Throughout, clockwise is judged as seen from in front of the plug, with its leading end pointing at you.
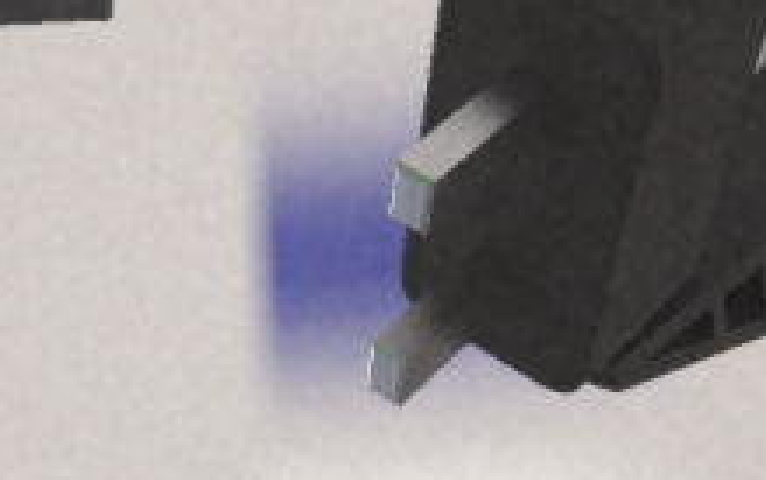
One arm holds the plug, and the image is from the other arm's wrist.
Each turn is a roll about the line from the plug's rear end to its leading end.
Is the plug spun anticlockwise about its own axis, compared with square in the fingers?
no
